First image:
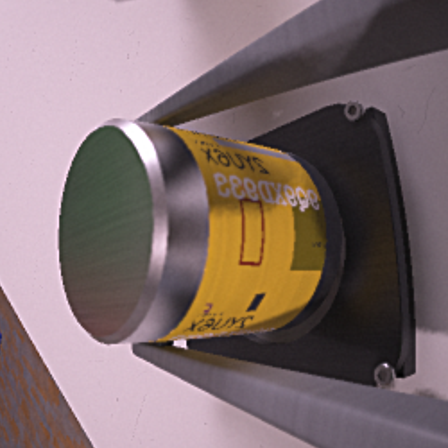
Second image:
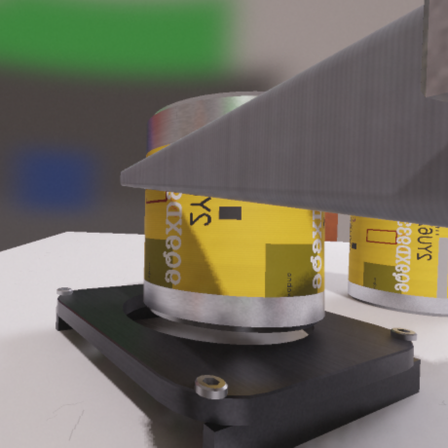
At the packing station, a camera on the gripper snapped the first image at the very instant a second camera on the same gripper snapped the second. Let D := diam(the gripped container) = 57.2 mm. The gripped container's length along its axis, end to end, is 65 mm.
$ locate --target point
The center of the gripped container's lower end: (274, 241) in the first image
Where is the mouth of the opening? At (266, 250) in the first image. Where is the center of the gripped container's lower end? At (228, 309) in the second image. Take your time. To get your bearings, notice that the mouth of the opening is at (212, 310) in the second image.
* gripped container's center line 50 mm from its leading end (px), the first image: (146, 233)
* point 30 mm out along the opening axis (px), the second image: (215, 224)
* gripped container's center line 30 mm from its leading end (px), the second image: (228, 220)
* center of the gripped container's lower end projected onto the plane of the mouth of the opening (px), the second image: (227, 313)
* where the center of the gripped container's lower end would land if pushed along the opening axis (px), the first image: (277, 241)

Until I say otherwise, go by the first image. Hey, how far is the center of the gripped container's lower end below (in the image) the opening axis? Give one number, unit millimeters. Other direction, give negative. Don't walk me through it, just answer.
-3.1

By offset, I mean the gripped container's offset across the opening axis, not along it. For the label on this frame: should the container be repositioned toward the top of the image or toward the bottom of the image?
Bottom

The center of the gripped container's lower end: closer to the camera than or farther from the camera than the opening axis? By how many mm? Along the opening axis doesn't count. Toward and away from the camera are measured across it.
closer, 4.6 mm

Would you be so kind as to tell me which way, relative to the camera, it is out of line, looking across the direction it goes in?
Toward the camera

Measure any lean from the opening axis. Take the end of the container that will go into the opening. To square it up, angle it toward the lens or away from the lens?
Away from the lens

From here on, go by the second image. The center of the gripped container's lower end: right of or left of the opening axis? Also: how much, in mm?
right, 5.1 mm
